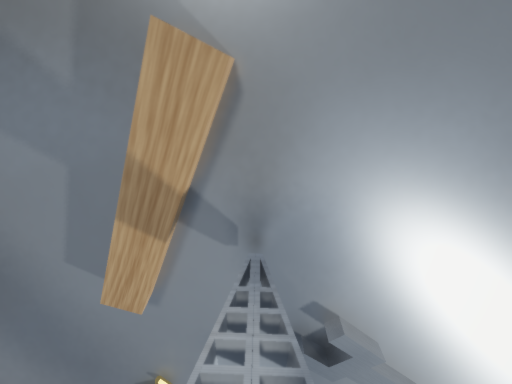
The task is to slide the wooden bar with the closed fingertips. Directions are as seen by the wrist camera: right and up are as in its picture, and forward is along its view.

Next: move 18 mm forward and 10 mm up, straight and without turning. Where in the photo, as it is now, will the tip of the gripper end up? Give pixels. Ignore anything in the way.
(256, 238)

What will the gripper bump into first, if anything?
The table
